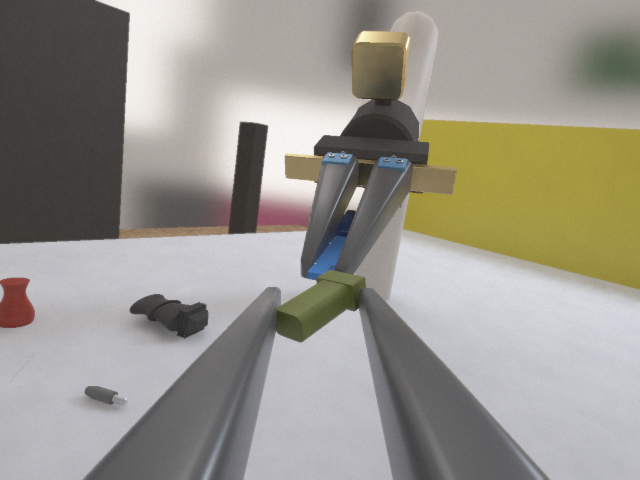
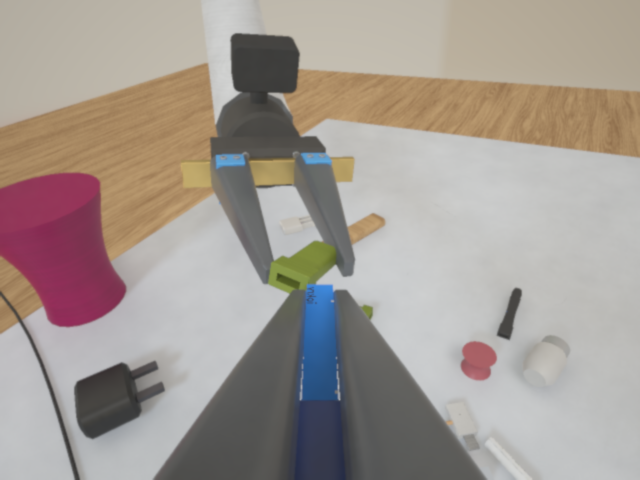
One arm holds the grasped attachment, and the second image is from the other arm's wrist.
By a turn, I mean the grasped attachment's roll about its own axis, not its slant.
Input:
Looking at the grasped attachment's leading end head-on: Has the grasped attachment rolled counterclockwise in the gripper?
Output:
no

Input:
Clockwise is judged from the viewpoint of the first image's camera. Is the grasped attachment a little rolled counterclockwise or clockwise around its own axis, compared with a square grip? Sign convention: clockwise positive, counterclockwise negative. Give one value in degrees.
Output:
-10
